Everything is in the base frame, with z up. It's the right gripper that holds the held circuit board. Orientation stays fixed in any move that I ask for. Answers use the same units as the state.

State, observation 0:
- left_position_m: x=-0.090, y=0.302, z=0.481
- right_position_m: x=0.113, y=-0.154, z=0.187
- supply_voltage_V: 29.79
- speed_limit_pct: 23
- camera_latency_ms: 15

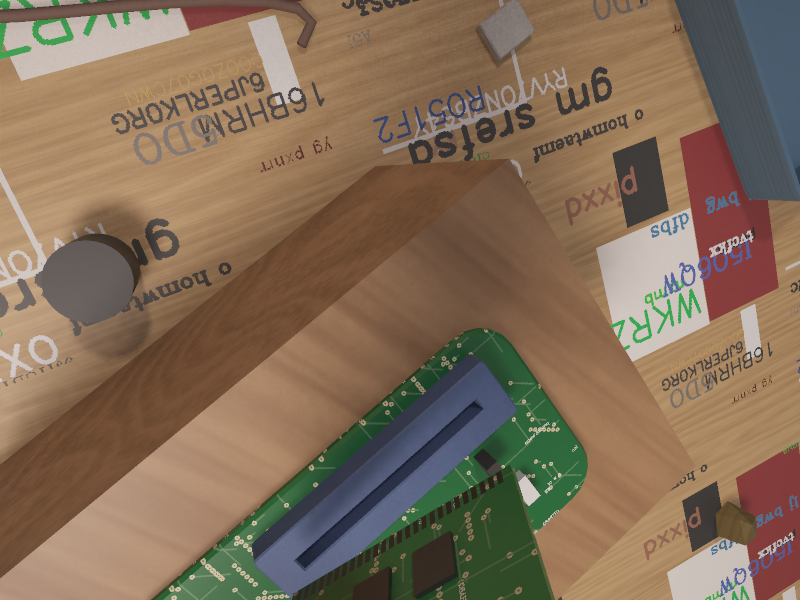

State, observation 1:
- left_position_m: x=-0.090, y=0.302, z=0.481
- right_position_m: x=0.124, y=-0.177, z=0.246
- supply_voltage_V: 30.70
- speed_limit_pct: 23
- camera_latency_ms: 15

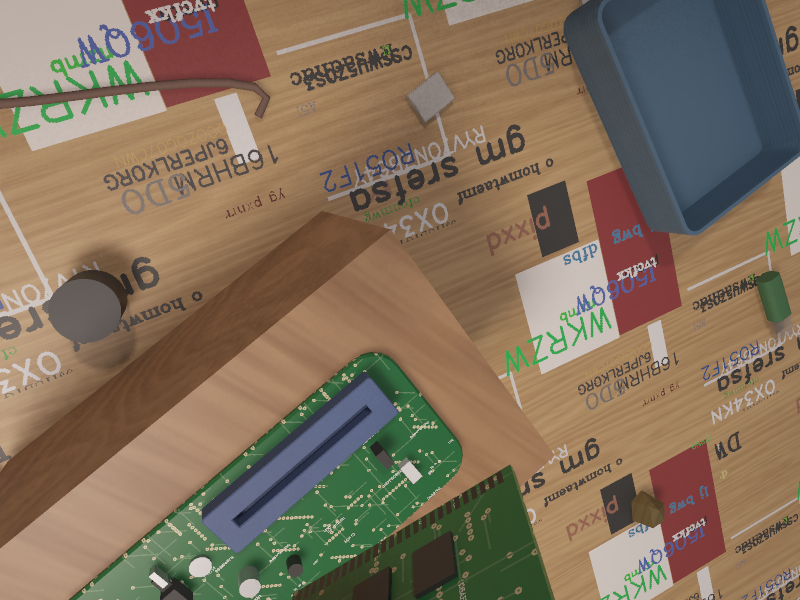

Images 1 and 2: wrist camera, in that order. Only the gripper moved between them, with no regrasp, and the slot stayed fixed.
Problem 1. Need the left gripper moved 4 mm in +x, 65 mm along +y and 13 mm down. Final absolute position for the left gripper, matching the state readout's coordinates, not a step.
x=-0.086, y=0.367, z=0.468
